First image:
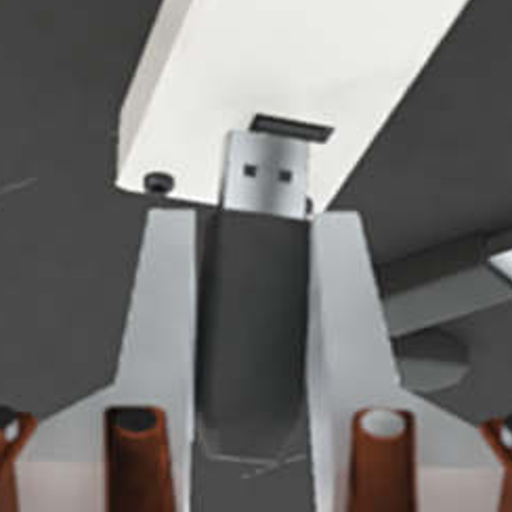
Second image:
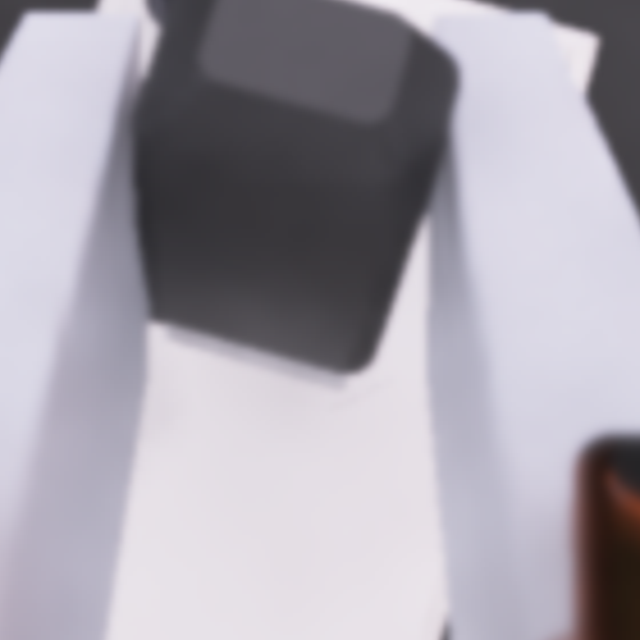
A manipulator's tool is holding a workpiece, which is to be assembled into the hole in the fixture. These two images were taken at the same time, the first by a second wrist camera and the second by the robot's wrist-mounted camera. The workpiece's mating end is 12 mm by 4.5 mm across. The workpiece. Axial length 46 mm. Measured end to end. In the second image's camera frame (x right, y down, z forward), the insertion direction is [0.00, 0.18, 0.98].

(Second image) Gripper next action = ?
Tilt the workpiece's tail end 4 degrees to the left and 17 degrees toward the bottom of the picture, pivoting on its leading end. Move the workpiece 3.8 mm to the left and 2.1 mm toward the top of the picture. Then slide it straight in.
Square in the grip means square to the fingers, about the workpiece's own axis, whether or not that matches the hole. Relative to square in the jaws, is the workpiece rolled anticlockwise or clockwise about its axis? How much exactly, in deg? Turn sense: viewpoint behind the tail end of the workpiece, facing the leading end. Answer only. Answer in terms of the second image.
clockwise, 15 degrees
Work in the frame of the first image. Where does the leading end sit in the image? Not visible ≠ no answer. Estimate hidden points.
[266, 139]
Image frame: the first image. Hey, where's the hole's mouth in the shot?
[291, 129]
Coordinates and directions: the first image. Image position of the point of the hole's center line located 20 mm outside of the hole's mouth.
[293, 247]
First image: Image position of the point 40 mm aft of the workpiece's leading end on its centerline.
[244, 416]
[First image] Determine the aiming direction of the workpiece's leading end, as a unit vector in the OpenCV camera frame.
[0.08, -0.98, 0.17]
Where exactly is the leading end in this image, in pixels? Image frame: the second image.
[262, 333]
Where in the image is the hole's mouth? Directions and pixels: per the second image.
[207, 301]
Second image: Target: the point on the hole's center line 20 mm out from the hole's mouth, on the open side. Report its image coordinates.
[188, 304]
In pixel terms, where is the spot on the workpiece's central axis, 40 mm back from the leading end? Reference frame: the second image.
[298, 96]
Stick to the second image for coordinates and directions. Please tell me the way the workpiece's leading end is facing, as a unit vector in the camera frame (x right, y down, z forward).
[-0.07, 0.47, 0.88]
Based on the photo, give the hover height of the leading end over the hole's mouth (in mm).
3.2 mm
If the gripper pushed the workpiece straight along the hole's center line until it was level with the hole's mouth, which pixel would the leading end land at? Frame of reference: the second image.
[264, 332]
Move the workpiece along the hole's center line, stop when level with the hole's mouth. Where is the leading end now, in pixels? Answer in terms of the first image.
[266, 120]
